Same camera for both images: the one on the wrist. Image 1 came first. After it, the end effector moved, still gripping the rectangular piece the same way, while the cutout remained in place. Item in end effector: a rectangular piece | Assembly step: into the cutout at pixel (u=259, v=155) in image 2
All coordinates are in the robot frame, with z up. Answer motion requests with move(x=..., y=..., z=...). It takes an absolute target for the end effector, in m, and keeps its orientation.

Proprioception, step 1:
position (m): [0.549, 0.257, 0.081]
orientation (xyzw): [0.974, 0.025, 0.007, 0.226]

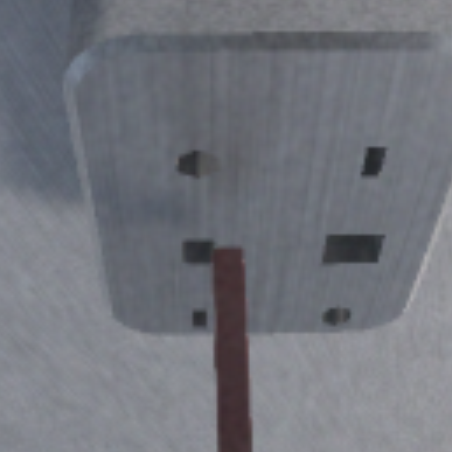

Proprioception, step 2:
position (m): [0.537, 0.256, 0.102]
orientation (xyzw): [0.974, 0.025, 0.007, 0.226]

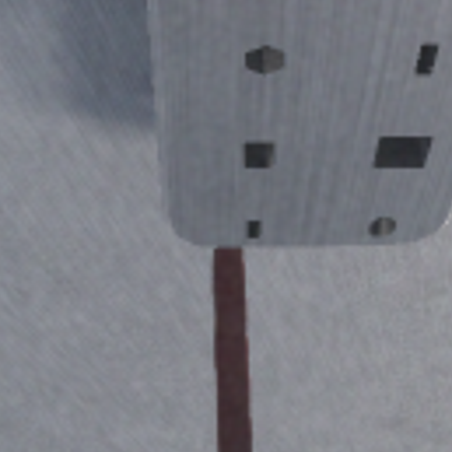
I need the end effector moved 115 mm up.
move(x=0.537, y=0.256, z=0.217)
